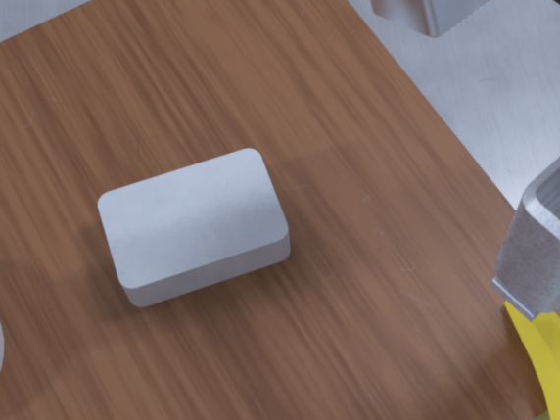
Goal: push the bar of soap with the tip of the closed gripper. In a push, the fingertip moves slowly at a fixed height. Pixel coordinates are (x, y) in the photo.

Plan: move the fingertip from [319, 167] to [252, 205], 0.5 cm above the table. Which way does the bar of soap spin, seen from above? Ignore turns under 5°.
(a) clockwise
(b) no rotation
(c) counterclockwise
b
